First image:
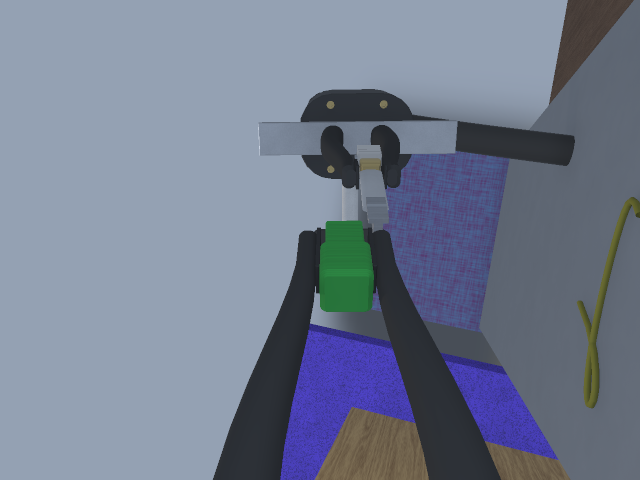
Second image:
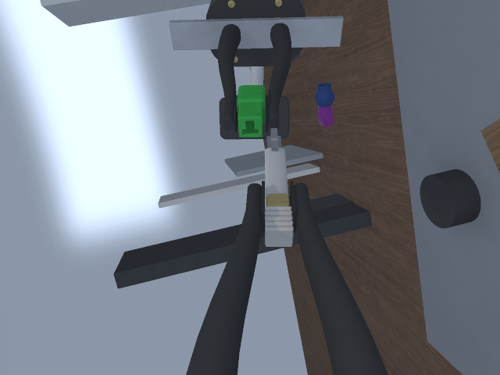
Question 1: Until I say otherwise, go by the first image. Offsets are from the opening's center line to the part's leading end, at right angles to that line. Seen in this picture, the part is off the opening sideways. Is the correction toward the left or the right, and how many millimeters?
Toward the left, 11.8 mm

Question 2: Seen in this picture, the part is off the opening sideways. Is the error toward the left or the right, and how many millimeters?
Toward the right, 11.8 mm
